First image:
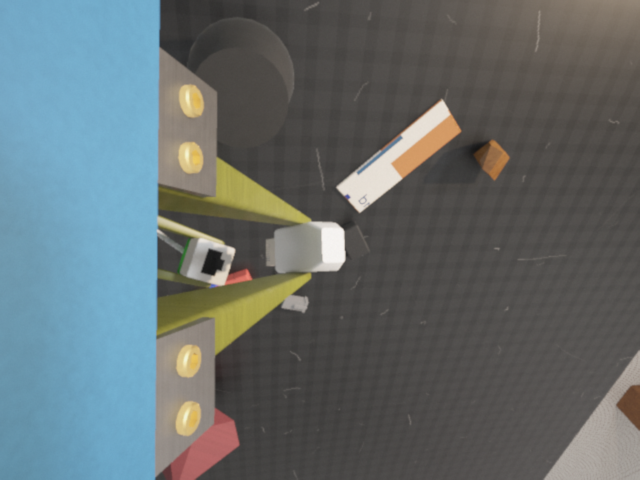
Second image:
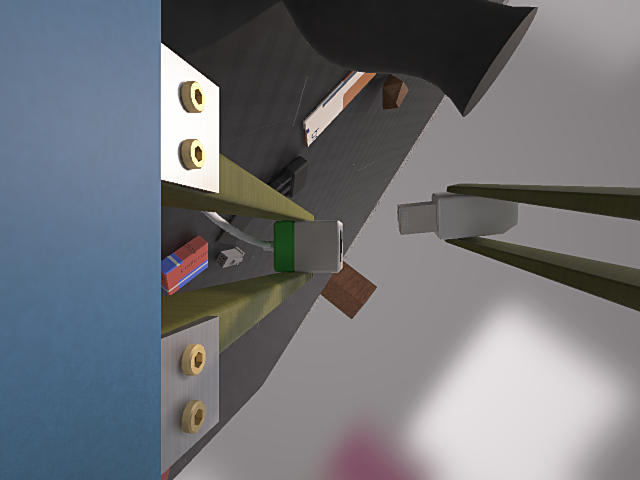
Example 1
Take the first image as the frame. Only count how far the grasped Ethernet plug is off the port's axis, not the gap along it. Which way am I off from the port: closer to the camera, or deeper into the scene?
Deeper into the scene.

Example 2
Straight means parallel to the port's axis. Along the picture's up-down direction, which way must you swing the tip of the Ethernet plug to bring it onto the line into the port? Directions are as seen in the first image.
Upward

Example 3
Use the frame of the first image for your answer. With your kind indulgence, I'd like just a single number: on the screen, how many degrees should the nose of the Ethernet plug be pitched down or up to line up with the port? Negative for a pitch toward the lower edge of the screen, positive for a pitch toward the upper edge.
+5°

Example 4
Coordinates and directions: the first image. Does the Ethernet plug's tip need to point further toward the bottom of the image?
No

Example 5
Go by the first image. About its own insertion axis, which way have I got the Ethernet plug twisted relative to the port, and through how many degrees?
Counterclockwise, through 18 degrees.

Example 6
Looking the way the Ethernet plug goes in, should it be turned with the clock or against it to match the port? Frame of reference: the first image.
With it

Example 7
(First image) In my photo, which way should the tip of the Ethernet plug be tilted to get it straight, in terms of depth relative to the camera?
Away from the camera

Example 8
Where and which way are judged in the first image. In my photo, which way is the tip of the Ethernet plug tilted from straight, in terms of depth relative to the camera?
Toward the camera

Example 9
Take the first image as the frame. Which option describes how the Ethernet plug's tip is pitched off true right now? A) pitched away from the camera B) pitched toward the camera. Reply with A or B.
B

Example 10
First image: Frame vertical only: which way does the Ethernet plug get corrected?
Toward the bottom

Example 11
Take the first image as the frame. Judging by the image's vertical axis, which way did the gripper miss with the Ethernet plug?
Up
